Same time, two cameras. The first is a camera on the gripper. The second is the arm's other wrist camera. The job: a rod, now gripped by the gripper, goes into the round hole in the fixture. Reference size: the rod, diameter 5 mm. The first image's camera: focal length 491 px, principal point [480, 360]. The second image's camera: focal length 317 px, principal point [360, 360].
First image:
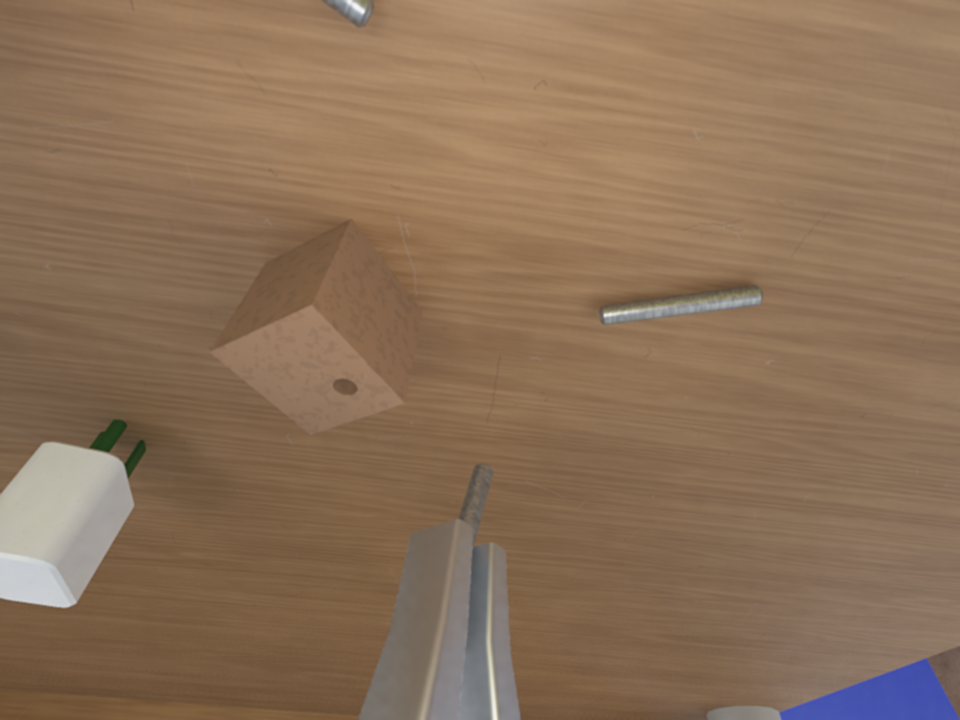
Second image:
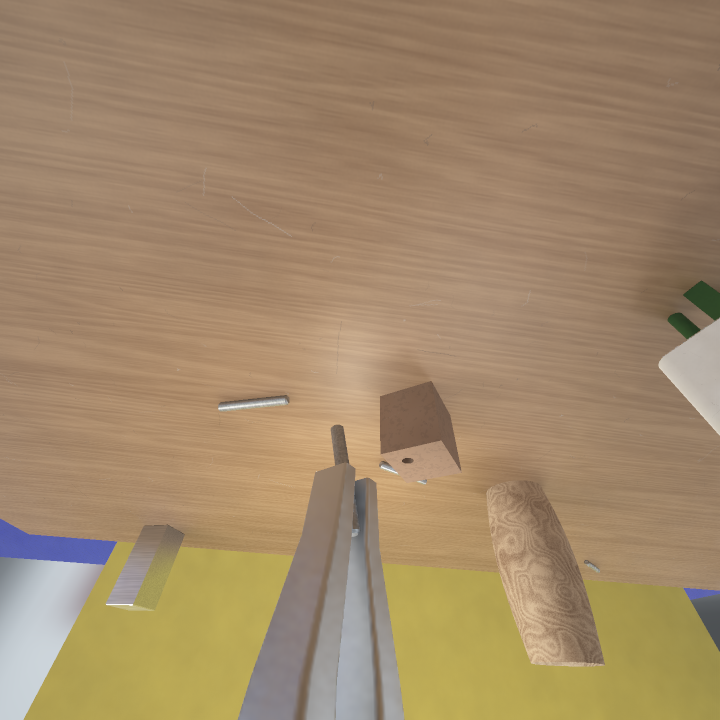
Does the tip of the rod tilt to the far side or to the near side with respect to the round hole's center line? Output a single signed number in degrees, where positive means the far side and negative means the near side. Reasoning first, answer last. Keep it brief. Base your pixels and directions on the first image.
Tip at [484, 467]
10 mm back along its center line: [474, 503]
If it were straight, that would be at [483, 504]
The difference has a component of 1.0 px to the far side
At about 2.26 px/mm, that's 1.0 / 2.26 = 0.4 mm
Its back end leans asin(0.4 / 10) = 2° that way, so its tip points to the near side
Answer: -2

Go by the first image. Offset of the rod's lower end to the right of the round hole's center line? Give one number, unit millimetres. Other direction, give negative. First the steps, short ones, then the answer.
Tip at [484, 467], round hole at [345, 387]
Gap along the axis ≈ 1.5 mm
Pushed straight in, it lands at [484, 462]
Its miss has a component of 148.5 px right
Scale that way ≈ 4.33 px/mm
Offset = 148.5 / 4.33 = 34.3 mm
Answer: +34.3

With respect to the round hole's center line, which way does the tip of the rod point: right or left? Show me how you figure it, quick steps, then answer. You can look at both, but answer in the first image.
Tip at [484, 467]
10 mm back along its center line: [474, 503]
If it were straight, that would be at [483, 504]
The difference has a component of 8.7 px left
At about 4.24 px/mm, that's 8.7 / 4.24 = 2.1 mm
Its back end leans asin(2.1 / 10) = 12° that way, so its tip points right
Answer: Right

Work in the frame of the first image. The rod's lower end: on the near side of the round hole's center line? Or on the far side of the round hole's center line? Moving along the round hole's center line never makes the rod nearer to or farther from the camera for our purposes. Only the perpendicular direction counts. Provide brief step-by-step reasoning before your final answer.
The first image: tip at [484, 467], round hole at [345, 387]
The second image: tip at [336, 427], round hole at [407, 460]
Let g be the gap along the axis, d the offset away from the first image's camera, and s the offset to the right in the first image
s ≈ 34.3 mm
In the first image it looks 9.8 mm out along the axis: 0.77 g + 0.63 d - 0.13 s = 9.8
In the second image it looks -13.2 mm out along the axis: 0.88 g - 0.45 d - 0.15 s = -13.2
Solving: g = 1.5 mm, d = 20.8 mm
Answer: Far side
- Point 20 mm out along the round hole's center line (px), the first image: [319, 466]
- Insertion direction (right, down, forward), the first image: [0.04, -0.70, 0.72]
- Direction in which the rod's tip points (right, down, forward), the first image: [0.25, -0.68, 0.69]
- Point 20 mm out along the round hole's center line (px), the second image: [411, 507]
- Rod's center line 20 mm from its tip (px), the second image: [343, 476]
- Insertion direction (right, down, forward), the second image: [0.04, -0.70, 0.72]
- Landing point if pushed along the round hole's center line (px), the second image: [337, 423]

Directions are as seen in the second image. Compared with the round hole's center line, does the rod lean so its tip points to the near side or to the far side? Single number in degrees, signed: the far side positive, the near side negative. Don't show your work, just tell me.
0
